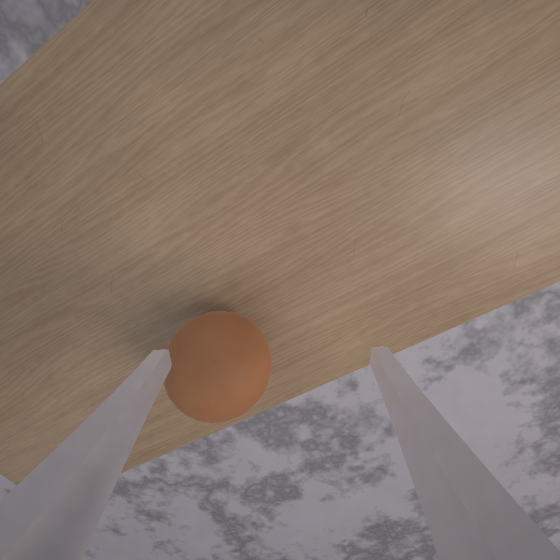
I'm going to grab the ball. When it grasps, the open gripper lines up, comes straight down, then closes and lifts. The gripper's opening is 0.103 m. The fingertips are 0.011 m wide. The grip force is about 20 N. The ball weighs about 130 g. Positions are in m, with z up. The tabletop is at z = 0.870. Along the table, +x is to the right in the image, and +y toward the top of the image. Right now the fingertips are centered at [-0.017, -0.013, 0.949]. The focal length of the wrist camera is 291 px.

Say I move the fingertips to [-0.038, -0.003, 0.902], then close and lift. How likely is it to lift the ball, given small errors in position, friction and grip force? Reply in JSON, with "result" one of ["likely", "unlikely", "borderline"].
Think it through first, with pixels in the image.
Open fingertips: [161, 299] and [318, 296]
Their height above the table: 0.032 m
Way in: clear.
Between the pads: nothing. They close 0.006 m to the side of it.
Answer: {"result": "unlikely"}
